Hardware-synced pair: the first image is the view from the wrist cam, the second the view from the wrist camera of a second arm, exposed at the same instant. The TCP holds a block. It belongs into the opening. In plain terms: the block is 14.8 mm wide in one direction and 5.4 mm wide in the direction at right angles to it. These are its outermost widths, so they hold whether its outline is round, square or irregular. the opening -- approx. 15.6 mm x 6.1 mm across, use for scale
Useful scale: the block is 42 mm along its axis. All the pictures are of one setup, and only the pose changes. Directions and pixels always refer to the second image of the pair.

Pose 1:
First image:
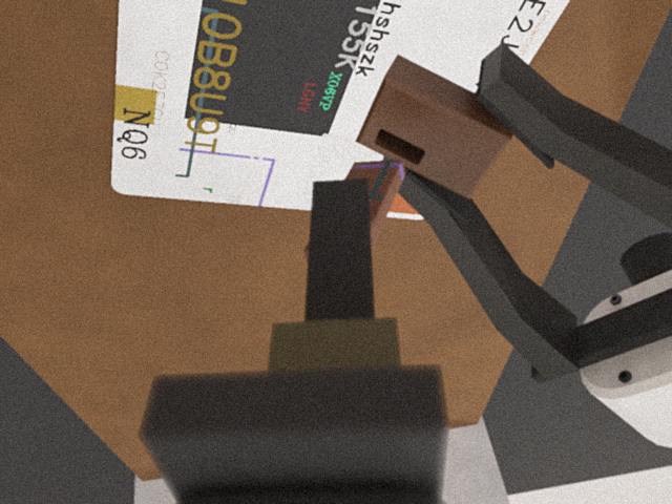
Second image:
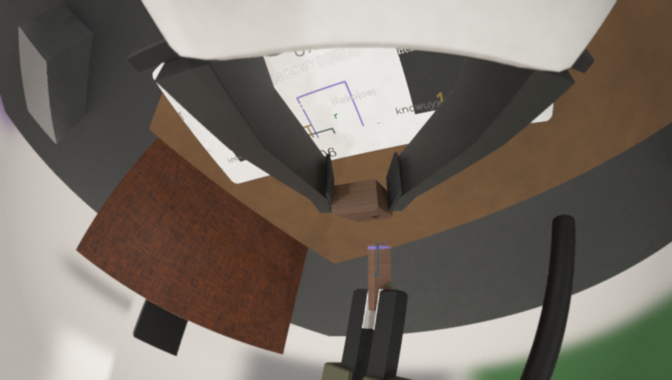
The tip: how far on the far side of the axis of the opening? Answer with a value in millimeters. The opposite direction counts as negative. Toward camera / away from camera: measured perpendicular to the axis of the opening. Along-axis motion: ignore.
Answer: 2.8

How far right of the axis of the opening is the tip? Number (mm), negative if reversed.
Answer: -0.5

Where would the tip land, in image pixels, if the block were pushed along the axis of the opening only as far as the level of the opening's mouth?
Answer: [377, 217]

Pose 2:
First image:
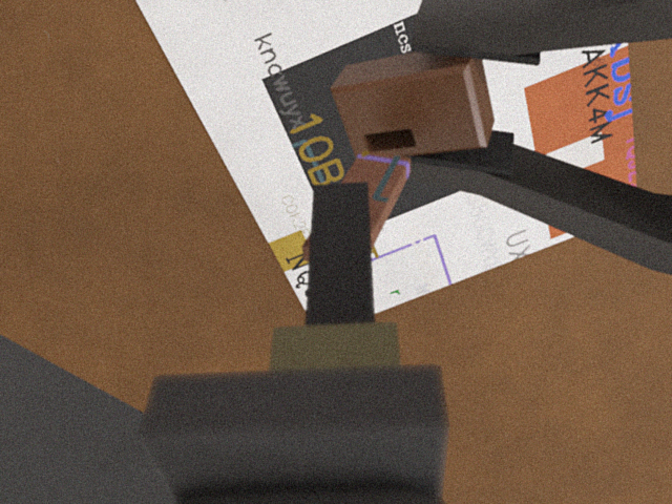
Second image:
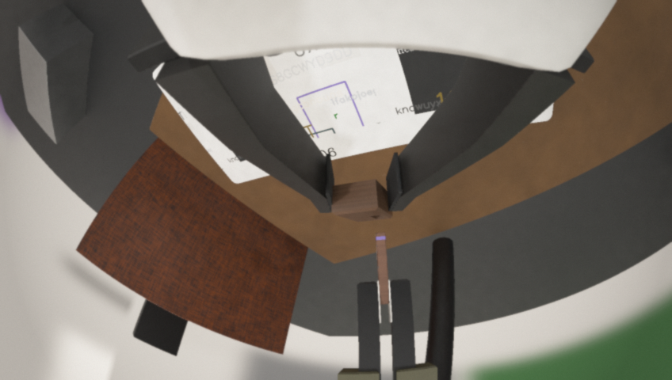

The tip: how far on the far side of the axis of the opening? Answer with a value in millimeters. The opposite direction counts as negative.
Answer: -1.8

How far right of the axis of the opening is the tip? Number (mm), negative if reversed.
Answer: 0.3

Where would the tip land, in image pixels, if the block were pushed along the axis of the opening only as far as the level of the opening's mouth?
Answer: [378, 216]

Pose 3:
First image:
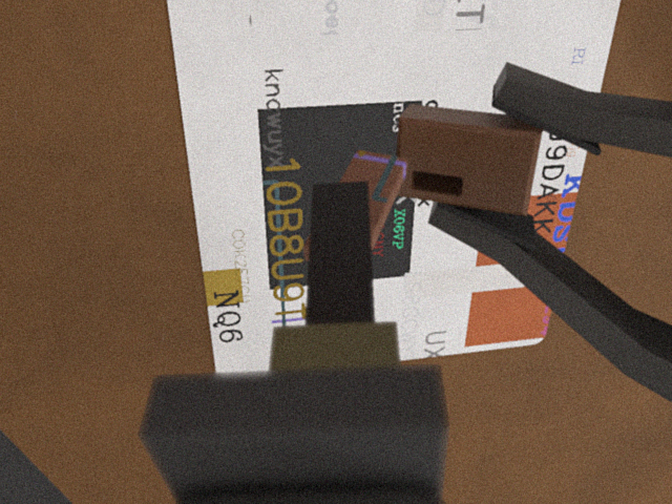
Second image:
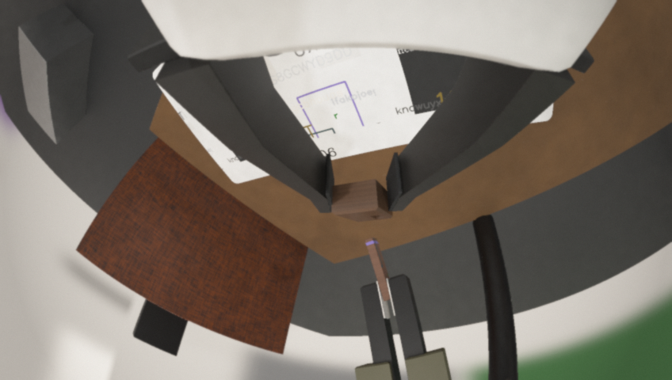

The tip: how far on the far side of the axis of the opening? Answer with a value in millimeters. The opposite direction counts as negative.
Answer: 15.9

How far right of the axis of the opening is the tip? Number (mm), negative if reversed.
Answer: -5.7

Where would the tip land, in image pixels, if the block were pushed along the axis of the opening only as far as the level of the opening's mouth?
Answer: [369, 221]

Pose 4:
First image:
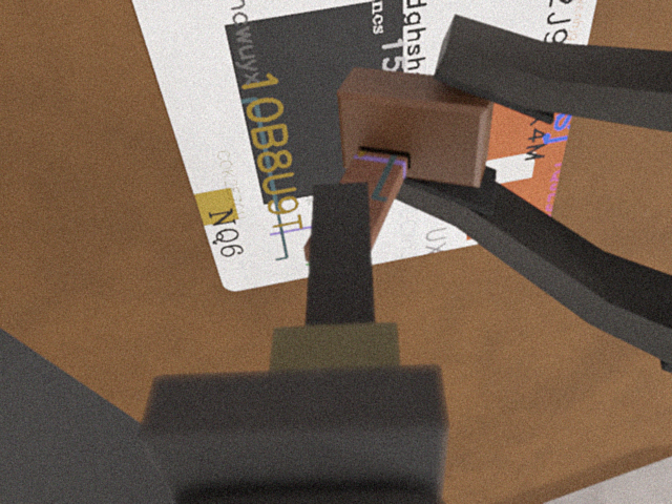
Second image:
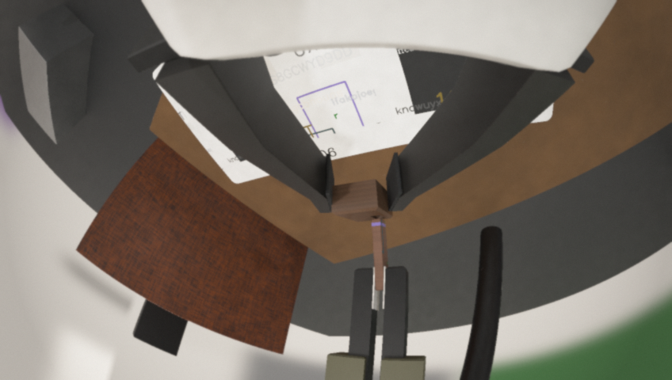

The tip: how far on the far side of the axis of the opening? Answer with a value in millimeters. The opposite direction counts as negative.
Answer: 0.0

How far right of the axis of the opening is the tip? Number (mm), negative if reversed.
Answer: 0.0

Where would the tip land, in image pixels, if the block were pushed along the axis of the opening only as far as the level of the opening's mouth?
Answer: [378, 217]

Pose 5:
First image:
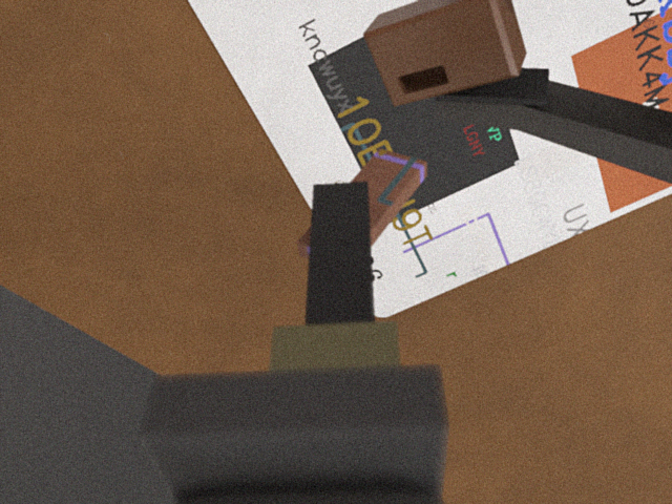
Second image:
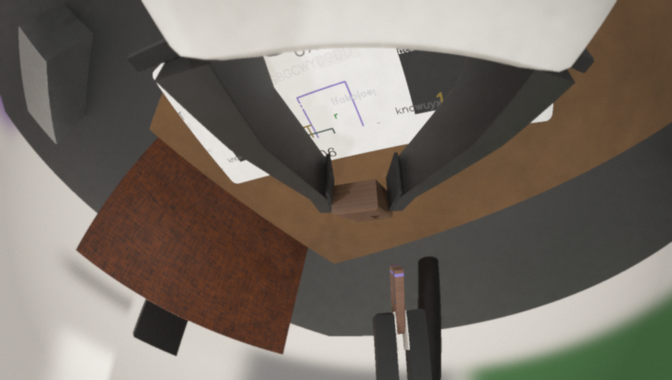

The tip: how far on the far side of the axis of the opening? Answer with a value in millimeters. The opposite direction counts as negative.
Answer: -1.9

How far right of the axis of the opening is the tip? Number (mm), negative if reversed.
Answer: 8.8

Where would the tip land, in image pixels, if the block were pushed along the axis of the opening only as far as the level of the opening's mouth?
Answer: [392, 215]
